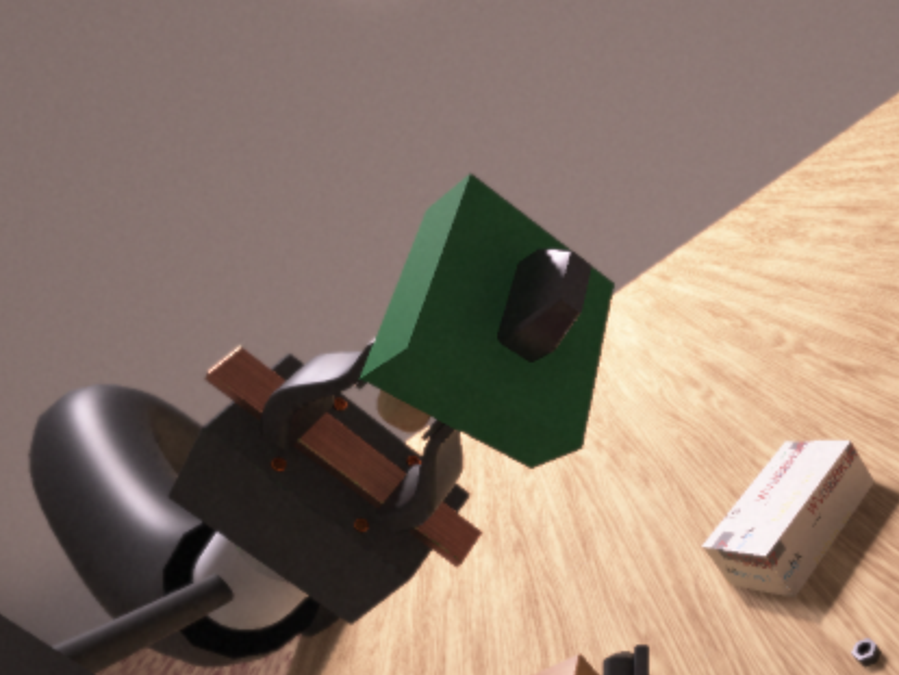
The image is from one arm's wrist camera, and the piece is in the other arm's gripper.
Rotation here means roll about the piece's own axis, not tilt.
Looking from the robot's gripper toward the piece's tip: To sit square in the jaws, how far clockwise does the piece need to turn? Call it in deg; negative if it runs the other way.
-20
